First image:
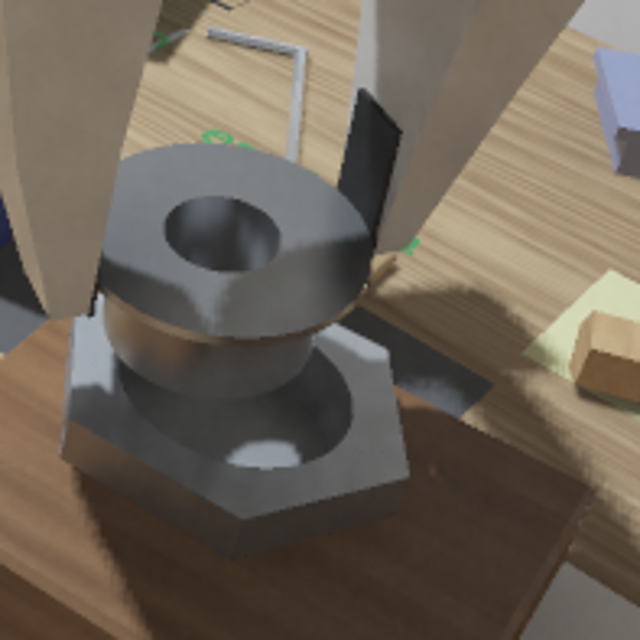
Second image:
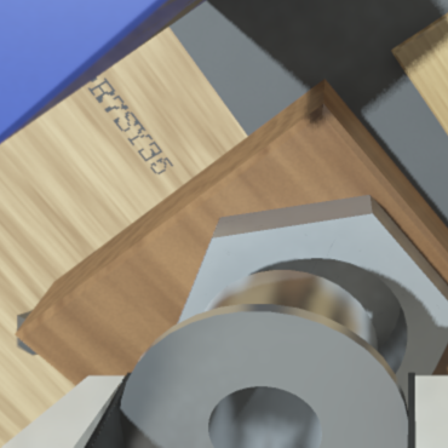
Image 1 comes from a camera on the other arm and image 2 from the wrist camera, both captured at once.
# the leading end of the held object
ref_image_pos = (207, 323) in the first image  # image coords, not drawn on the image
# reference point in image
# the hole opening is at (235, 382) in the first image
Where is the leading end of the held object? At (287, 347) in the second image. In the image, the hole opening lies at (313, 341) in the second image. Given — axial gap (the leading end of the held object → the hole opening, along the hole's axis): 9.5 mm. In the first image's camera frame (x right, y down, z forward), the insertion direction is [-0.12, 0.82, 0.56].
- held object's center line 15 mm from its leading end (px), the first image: (217, 261)
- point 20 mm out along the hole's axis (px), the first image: (260, 297)
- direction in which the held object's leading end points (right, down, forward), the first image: [-0.02, 0.78, 0.63]
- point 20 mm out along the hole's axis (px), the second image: (310, 408)
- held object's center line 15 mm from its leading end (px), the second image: (272, 403)
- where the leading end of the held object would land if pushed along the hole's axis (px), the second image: (290, 319)
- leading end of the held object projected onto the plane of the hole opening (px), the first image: (196, 362)
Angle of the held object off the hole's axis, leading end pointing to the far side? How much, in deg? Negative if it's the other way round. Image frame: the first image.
5.9
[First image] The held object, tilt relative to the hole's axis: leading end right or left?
right
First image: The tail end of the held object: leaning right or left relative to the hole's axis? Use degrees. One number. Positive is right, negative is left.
-4.2
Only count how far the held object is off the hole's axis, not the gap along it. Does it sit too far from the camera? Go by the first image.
Yes.
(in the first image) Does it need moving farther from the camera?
No.
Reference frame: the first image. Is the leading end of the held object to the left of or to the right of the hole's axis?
left
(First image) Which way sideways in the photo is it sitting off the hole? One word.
left
